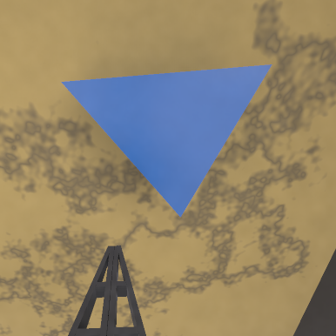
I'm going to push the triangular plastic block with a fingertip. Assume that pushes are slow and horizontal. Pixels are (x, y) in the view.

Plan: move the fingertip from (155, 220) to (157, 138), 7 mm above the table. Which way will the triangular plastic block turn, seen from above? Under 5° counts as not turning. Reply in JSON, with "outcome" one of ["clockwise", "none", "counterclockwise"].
{"outcome": "counterclockwise"}
